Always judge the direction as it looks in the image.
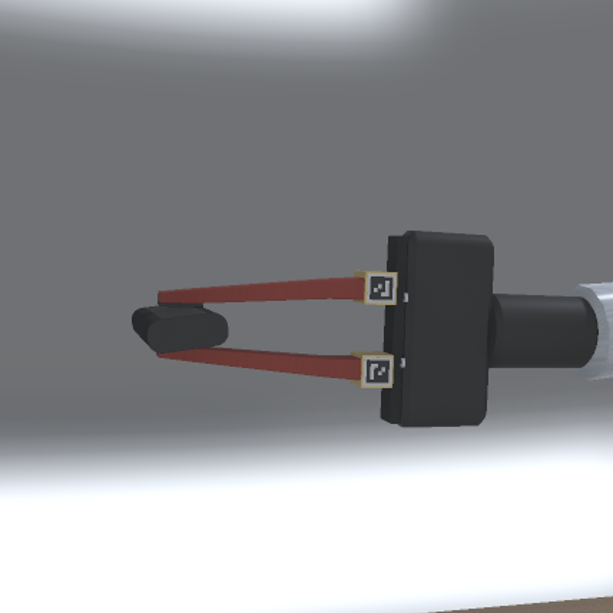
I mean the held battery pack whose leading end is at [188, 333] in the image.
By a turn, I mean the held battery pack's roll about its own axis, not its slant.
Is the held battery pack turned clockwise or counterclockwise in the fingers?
counterclockwise
